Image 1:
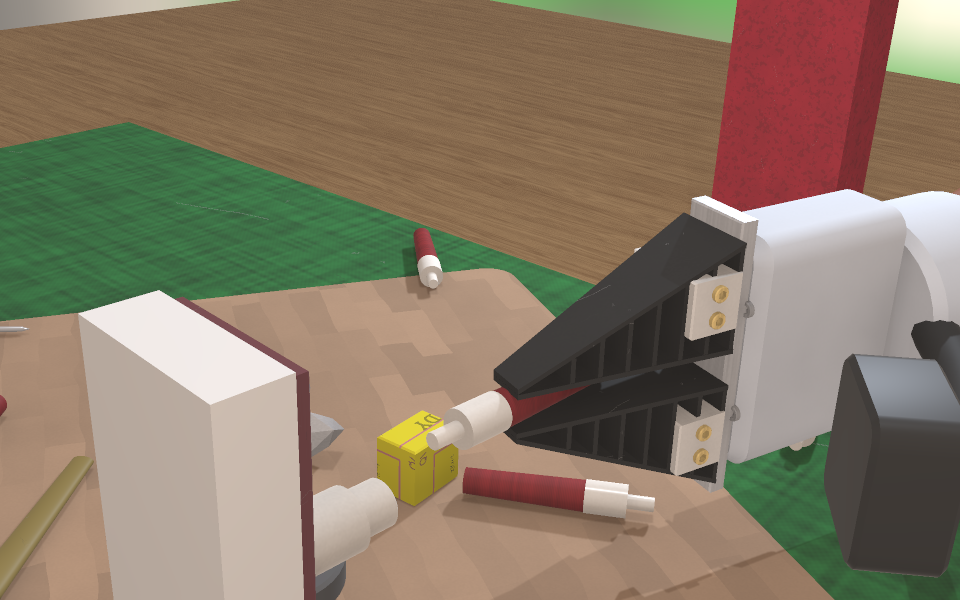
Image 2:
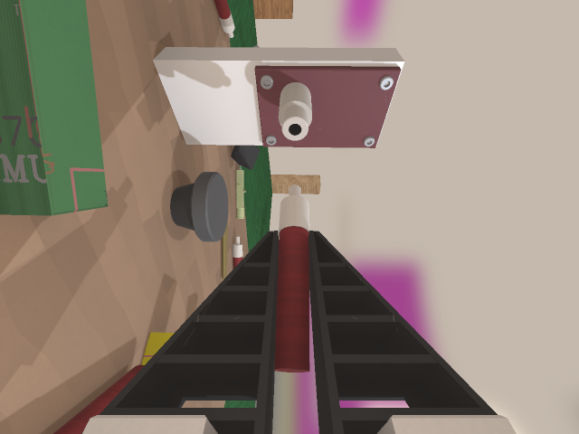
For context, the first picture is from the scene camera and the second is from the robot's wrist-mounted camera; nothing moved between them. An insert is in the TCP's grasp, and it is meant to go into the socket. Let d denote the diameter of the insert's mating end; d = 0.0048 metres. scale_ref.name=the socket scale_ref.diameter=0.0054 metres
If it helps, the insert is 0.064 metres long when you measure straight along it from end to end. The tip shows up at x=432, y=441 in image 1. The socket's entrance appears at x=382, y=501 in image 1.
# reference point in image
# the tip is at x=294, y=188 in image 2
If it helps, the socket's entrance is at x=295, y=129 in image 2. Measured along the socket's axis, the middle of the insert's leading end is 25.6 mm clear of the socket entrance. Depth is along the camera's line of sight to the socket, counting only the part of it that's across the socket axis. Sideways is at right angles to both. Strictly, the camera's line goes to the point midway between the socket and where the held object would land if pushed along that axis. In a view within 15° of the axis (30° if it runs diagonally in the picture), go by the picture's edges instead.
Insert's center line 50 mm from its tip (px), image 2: x=292, y=313
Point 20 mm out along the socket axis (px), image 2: x=294, y=158
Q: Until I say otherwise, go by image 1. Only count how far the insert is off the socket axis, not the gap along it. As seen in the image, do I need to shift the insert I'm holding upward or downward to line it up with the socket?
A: downward
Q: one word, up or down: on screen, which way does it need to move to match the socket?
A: down
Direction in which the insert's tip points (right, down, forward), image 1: [-0.71, 0.26, -0.65]
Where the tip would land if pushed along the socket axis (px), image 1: x=351, y=479
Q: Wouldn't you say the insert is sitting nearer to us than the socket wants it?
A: No
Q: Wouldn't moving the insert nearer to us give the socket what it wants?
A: Yes
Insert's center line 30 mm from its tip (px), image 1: x=515, y=402
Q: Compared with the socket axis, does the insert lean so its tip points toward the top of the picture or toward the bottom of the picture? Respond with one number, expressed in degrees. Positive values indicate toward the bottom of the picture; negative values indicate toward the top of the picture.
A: 0
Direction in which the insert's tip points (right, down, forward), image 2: [0.03, -0.79, 0.62]
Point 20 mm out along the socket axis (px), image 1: x=446, y=469
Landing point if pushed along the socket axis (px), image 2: x=295, y=150
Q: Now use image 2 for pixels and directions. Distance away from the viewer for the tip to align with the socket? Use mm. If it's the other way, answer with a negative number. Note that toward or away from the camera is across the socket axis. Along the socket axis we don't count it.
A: -11.1
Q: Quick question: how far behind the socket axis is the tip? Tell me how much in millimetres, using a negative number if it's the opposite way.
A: 11.1
